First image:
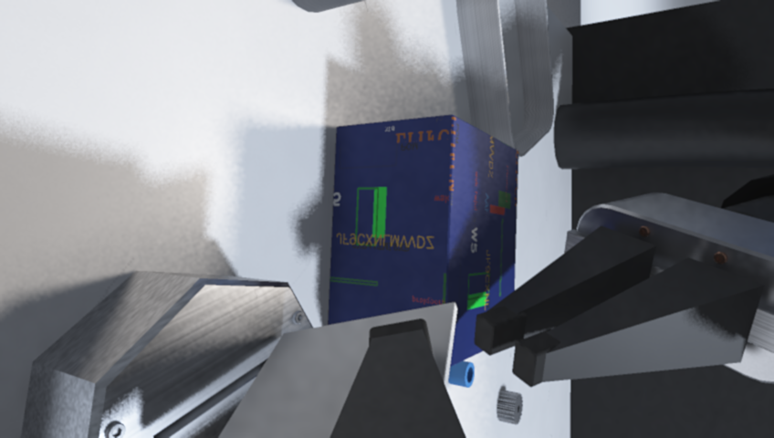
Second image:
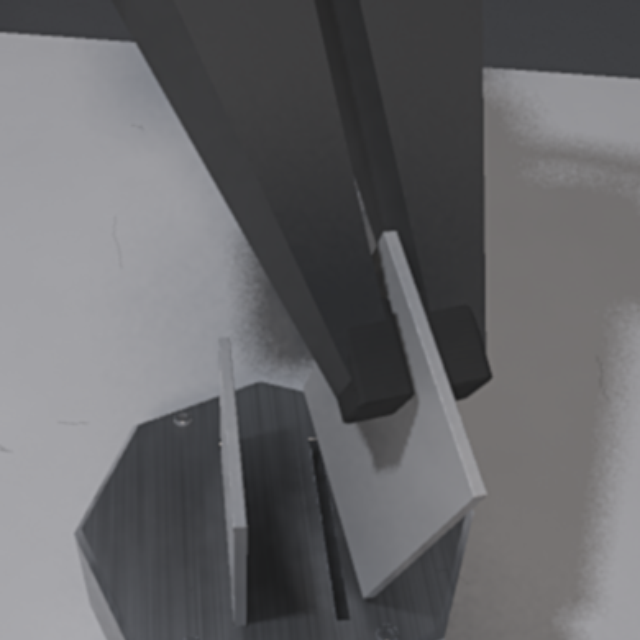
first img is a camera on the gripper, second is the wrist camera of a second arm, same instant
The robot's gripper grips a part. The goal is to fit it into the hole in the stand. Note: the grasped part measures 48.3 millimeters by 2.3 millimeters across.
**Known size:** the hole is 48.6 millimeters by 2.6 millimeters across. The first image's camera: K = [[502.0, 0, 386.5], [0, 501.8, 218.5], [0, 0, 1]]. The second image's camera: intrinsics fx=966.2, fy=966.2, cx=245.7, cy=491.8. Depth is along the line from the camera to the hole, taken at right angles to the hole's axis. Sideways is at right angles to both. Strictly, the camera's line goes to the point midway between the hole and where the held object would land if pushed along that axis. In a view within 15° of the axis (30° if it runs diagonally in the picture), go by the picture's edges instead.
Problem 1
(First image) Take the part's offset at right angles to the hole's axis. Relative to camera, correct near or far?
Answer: Far
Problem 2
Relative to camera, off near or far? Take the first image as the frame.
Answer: Near
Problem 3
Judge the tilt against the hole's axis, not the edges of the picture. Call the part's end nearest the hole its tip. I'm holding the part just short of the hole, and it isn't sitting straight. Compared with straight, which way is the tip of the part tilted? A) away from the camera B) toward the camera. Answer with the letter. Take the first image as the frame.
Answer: B
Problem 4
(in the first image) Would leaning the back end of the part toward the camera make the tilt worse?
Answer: No
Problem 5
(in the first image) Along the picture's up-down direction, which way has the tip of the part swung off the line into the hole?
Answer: Downward
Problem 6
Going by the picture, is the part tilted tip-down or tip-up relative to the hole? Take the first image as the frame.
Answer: tip-down
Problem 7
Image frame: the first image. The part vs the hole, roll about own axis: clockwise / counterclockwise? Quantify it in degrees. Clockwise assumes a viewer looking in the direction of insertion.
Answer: Counterclockwise, 11 degrees
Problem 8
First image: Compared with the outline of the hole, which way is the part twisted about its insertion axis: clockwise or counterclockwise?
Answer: It's twisted counterclockwise.
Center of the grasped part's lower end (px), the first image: [249, 392]
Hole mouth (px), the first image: [233, 386]
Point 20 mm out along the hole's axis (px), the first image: [287, 401]
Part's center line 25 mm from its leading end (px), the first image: [334, 380]
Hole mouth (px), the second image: [327, 522]
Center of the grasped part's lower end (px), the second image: [336, 488]
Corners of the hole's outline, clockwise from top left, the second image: [309, 438], [320, 438], [349, 619], [336, 620]
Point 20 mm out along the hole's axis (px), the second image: [334, 462]
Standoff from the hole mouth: 9 mm
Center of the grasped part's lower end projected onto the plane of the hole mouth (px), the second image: [333, 514]
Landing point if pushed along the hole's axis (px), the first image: [226, 386]
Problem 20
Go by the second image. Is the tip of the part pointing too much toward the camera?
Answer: No
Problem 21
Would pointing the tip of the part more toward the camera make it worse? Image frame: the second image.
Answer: No
